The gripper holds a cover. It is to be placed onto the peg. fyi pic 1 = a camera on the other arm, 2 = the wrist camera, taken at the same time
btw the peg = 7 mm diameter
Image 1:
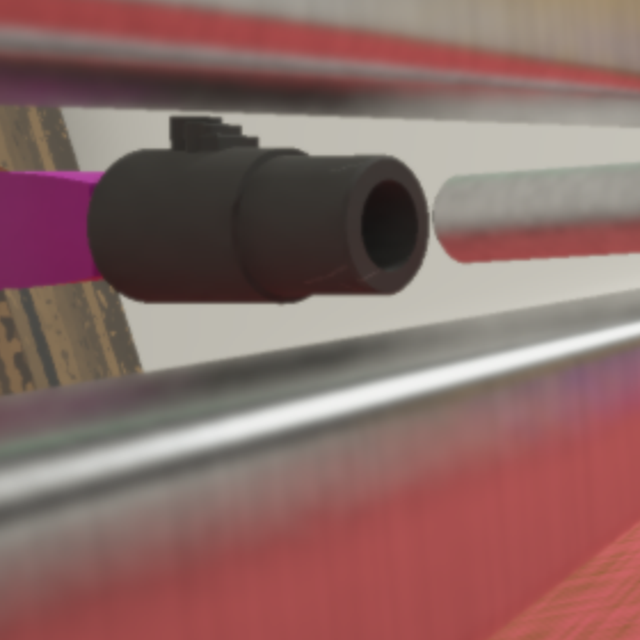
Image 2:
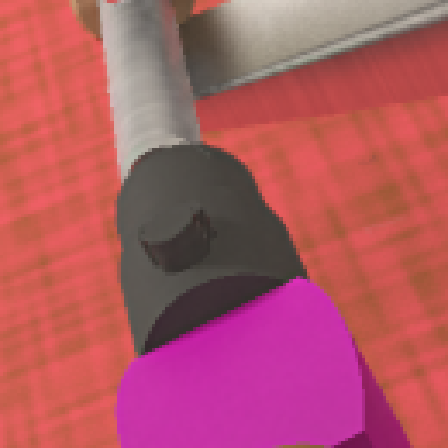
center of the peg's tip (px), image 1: (456, 219)
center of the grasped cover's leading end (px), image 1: (390, 225)
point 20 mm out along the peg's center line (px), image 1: (239, 234)
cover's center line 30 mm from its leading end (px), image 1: (40, 226)
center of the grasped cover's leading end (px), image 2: (187, 208)
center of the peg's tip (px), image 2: (165, 178)
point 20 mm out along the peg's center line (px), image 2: (193, 345)
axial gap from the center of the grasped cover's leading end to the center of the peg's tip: 5 mm
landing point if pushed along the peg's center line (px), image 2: (180, 173)
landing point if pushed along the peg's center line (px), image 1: (446, 221)
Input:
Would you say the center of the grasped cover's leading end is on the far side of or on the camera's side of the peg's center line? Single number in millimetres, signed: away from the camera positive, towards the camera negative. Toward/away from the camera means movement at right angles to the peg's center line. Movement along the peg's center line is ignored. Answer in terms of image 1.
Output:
-1
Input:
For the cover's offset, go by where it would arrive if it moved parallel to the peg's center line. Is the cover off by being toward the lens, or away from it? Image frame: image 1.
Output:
Toward the lens, 1 mm.
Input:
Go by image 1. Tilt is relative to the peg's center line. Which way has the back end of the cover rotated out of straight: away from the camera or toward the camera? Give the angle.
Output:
Toward the camera, 5.2°
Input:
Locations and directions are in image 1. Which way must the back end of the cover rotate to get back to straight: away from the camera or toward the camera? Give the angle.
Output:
Away from the camera, 5.2°
